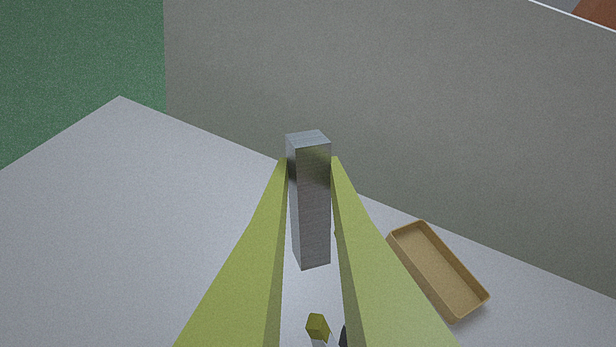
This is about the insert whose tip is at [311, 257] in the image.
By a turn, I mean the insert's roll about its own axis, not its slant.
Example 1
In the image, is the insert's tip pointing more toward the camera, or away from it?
Away
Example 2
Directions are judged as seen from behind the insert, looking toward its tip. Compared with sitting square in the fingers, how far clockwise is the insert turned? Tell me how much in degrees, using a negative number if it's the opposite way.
-18
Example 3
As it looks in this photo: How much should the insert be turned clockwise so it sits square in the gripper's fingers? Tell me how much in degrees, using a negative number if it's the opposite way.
18
